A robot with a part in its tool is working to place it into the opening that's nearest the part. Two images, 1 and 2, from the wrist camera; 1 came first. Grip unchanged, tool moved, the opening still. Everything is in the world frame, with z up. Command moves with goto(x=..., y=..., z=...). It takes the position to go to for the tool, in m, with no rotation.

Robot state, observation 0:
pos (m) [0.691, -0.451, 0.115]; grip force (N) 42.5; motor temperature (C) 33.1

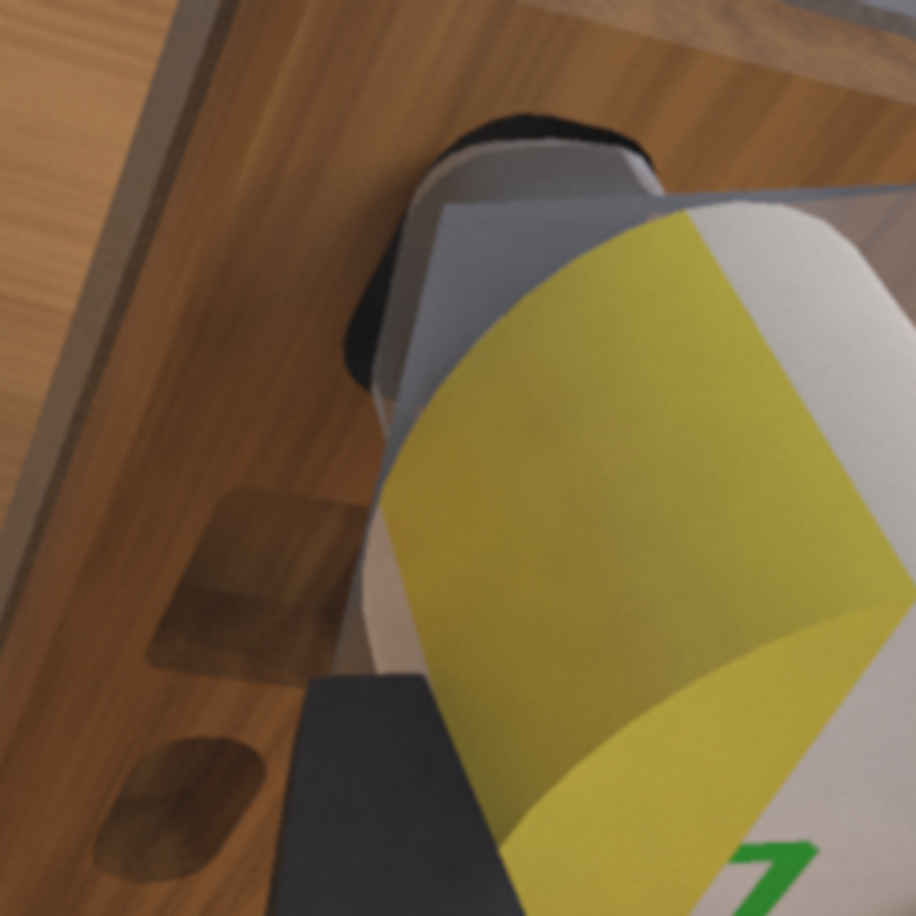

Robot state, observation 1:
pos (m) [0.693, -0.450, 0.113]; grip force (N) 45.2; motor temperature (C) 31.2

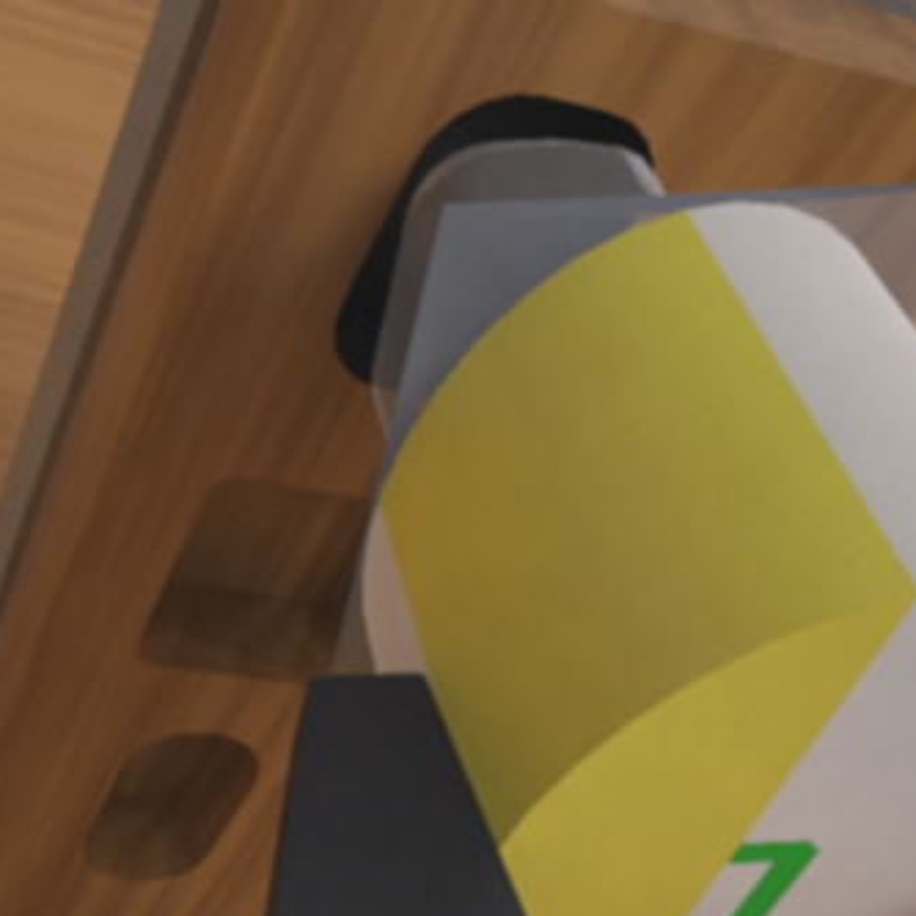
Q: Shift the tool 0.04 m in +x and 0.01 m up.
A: goto(x=0.733, y=-0.450, z=0.123)
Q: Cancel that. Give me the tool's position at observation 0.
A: [0.691, -0.451, 0.115]
